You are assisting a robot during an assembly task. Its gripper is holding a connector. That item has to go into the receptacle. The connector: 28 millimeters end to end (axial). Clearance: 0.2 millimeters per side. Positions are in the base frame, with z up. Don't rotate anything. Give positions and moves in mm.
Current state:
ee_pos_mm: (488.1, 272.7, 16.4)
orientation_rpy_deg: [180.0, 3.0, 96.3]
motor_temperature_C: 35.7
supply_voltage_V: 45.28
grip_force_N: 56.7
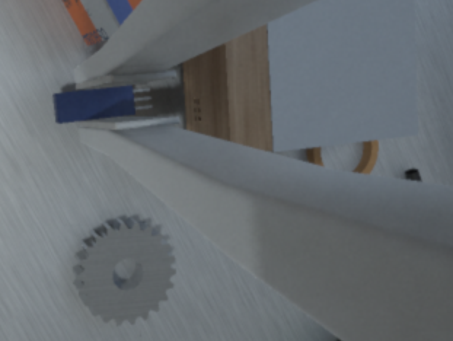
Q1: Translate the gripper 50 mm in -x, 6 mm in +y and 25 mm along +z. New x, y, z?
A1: (438.1, 278.7, 41.4)
